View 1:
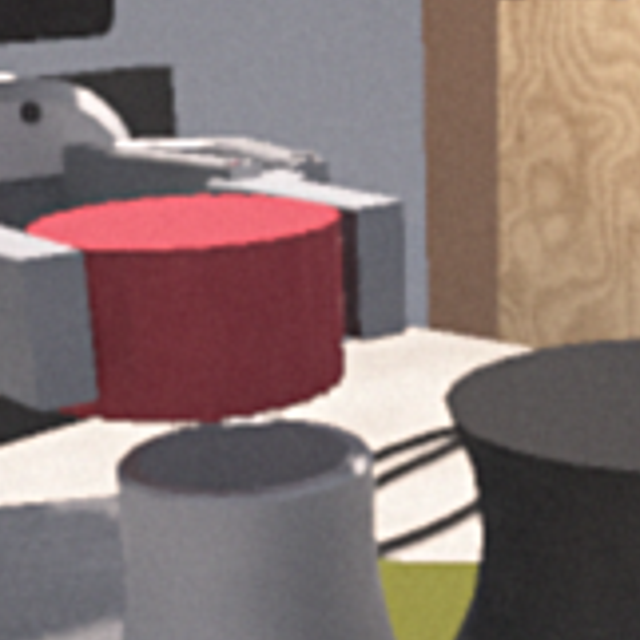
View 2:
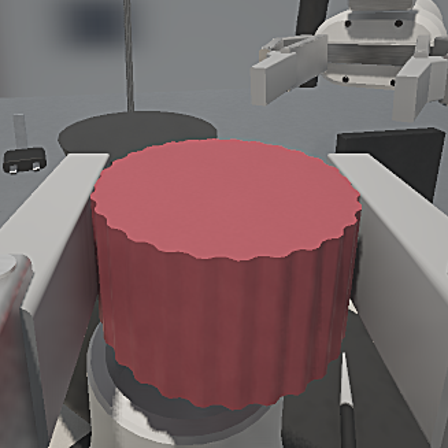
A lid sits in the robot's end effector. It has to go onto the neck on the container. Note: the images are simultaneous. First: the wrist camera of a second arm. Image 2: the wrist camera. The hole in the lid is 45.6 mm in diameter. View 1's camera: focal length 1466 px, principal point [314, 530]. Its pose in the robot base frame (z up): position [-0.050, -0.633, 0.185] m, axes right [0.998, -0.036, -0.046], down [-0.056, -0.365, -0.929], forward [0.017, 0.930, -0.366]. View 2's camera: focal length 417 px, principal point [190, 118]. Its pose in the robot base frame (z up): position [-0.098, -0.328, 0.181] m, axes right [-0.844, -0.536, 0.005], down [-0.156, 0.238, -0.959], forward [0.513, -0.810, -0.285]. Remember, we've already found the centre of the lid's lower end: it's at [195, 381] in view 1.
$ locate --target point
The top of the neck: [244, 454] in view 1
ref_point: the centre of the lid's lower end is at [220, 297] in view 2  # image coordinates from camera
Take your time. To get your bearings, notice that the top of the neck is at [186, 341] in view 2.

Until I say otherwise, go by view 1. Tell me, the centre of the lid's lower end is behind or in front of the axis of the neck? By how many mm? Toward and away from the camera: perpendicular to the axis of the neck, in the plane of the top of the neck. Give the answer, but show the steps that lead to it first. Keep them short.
View 1: leading end at [195, 381], neck at [244, 454]
View 2: leading end at [220, 297], neck at [186, 341]
Let g be the gap along the axis, d the offset away from view 1's camera, and s the offset to the right in view 1
s ≈ -7.3 mm
In view 1 it looks 12.8 mm out along the axis: 0.95 g + 0.31 d = 12.8
In view 2 it looks 8.3 mm out along the axis: 0.71 g - 0.61 d + 0.35 s = 8.3
Solving: g = 14.0 mm, d = -1.5 mm
Final answer: in front, 1.5 mm

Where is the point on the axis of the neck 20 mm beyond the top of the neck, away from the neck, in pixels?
[236, 341]

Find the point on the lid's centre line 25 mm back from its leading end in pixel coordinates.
[184, 231]

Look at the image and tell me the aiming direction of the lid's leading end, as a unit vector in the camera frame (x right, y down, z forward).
[0.04, 0.93, 0.36]

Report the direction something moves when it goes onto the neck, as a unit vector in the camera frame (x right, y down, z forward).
[0.05, 0.93, 0.37]

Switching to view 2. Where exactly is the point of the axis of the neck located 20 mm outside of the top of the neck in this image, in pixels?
[186, 265]

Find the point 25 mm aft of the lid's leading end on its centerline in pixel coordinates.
[222, 190]

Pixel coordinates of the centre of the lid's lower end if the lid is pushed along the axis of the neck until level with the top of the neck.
[218, 349]

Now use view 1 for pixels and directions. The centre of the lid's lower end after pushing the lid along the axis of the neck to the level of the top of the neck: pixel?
[201, 459]
